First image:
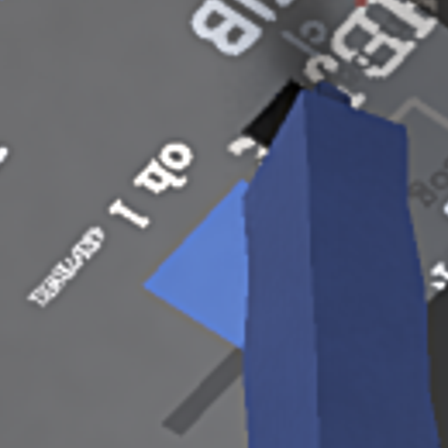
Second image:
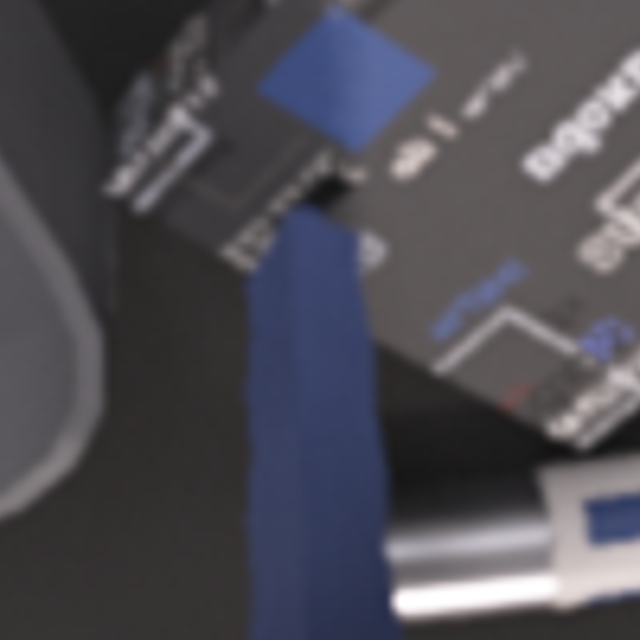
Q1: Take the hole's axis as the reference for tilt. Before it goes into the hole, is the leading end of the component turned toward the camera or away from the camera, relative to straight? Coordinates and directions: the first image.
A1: toward

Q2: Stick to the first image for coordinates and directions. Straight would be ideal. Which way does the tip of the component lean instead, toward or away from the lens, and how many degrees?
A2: Toward the lens, 4°

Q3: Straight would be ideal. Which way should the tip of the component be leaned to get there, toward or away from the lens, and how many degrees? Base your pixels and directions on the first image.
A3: Away from the lens, 4°

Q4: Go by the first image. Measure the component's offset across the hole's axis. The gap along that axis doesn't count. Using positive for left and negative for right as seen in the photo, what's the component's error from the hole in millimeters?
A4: -2 mm

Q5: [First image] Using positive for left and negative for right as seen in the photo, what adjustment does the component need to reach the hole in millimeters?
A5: +2 mm

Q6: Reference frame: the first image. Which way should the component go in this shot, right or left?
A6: It should go left.

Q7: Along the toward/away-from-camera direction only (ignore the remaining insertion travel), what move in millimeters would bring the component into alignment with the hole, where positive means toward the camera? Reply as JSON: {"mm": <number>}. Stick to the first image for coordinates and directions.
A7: {"mm": -2}

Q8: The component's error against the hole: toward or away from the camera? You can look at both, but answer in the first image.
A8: Toward

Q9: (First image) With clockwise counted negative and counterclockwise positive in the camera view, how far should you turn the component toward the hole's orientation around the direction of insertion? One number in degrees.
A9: -14°

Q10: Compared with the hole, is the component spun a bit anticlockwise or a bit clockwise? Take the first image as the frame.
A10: anticlockwise
